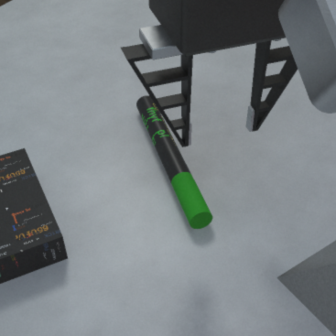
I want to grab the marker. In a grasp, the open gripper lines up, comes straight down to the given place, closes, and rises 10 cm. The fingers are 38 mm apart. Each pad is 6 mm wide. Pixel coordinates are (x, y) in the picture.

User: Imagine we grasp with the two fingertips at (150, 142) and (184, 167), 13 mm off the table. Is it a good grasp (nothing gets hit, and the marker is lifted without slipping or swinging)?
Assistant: No.
